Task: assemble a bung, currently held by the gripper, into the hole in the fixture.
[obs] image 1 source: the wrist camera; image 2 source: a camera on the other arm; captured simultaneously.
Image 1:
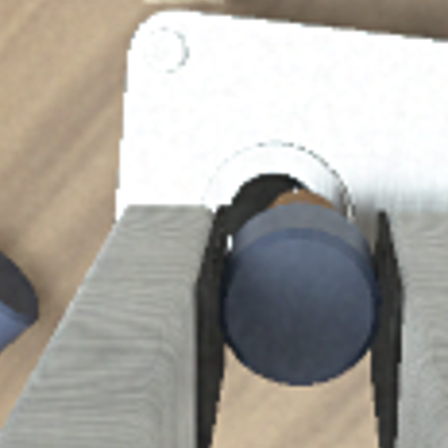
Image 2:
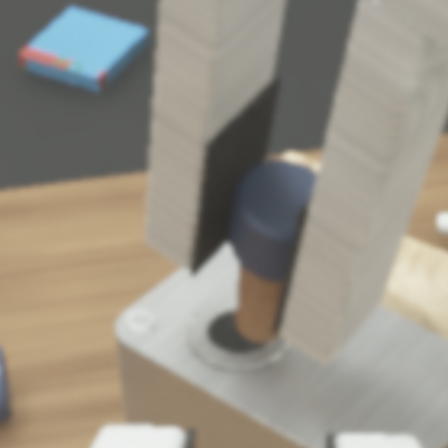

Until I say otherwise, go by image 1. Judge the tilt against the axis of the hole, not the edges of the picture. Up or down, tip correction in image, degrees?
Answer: Down 8.7°

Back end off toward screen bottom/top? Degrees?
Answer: Toward screen bottom, 8.7°

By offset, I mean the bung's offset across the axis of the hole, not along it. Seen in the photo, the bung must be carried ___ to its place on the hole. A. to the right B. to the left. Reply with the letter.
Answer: B

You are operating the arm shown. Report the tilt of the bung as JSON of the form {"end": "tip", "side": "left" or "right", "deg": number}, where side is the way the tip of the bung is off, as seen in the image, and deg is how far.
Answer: {"end": "tip", "side": "left", "deg": 13.2}

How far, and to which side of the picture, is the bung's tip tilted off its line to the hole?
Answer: 13.2° to the left
